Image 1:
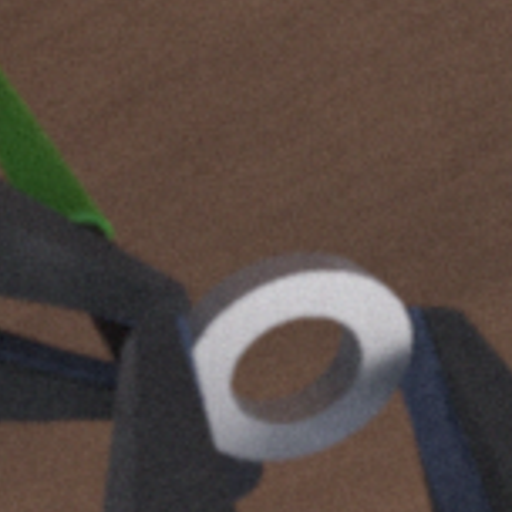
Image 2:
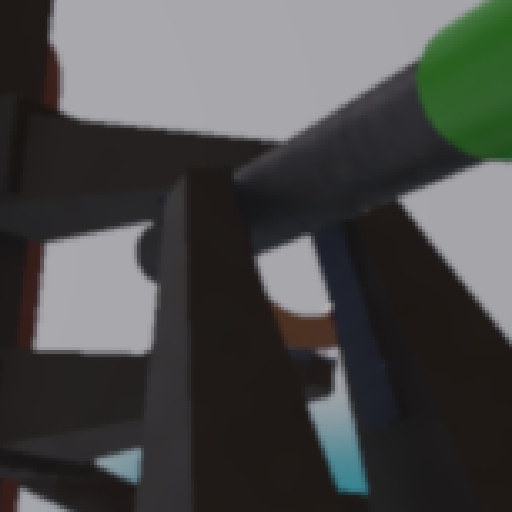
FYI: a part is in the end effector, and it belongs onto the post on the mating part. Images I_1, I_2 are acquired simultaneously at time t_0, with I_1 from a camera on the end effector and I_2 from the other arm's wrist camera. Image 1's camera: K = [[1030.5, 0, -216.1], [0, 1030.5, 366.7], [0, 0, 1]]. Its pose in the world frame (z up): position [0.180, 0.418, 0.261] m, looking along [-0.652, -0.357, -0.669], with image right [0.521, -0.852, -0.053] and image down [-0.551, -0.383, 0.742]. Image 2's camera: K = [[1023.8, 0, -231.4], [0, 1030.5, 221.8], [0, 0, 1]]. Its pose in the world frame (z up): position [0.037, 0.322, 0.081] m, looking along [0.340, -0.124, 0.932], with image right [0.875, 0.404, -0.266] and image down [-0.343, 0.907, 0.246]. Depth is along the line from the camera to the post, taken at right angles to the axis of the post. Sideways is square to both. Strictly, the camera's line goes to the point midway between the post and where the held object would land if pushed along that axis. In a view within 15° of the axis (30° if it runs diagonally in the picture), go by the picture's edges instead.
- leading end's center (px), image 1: (276, 348)
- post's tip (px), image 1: (224, 476)
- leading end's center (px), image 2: (305, 264)
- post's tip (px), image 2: (169, 254)
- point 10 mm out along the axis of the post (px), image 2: (142, 268)
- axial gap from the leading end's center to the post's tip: 1.0 mm
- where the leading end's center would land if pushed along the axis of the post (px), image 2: (309, 263)
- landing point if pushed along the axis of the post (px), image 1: (272, 342)
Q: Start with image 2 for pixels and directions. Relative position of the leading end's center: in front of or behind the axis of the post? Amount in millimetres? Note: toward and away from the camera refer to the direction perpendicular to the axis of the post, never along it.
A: behind, 15.8 mm
